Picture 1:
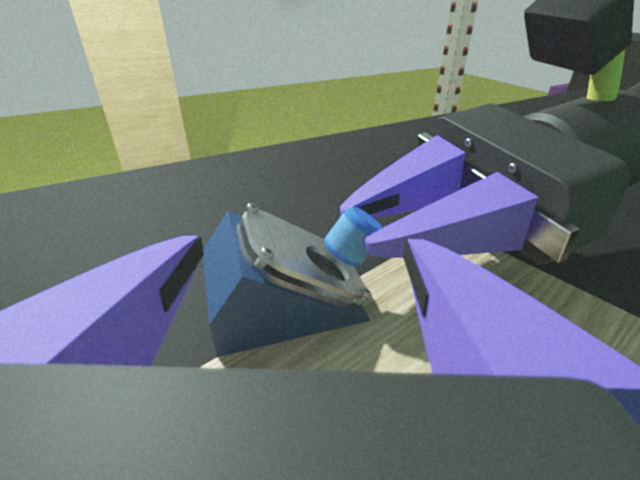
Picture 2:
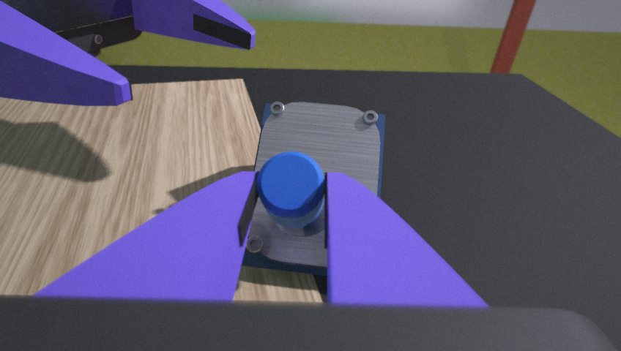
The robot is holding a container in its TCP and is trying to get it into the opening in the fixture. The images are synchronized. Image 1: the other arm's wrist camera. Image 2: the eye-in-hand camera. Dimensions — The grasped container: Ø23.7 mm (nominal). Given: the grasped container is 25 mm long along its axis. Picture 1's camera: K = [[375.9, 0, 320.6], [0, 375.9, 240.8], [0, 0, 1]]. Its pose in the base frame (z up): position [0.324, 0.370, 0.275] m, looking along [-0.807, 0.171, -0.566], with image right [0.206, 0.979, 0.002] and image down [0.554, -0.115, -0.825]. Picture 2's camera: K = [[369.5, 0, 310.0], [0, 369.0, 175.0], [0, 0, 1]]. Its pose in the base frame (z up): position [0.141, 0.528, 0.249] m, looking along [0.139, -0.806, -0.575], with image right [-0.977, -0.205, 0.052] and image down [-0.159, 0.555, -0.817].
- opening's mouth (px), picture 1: [327, 262]
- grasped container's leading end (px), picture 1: [340, 254]
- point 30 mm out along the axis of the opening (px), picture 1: [359, 220]
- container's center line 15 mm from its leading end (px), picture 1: [357, 232]
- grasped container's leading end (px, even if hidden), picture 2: [294, 200]
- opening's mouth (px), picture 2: [302, 203]
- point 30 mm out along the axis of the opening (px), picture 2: [299, 182]
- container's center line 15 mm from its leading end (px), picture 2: [292, 189]
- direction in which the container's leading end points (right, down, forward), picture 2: [0.02, 0.32, 0.95]
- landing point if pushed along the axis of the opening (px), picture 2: [295, 205]
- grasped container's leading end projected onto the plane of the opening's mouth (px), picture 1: [330, 266]

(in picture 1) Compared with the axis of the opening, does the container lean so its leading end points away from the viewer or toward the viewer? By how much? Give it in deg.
0°

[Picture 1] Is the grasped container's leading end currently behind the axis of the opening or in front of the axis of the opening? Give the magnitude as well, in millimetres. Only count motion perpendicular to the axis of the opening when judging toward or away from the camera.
1 mm in front

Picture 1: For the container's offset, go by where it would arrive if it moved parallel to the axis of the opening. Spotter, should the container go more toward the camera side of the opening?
No

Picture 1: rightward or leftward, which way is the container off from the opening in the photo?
rightward

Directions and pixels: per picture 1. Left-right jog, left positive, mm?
3 mm

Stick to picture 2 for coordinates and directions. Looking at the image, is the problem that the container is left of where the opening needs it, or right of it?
It's left of it.

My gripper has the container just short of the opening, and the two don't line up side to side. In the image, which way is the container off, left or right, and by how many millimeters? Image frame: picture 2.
Left, 3 mm
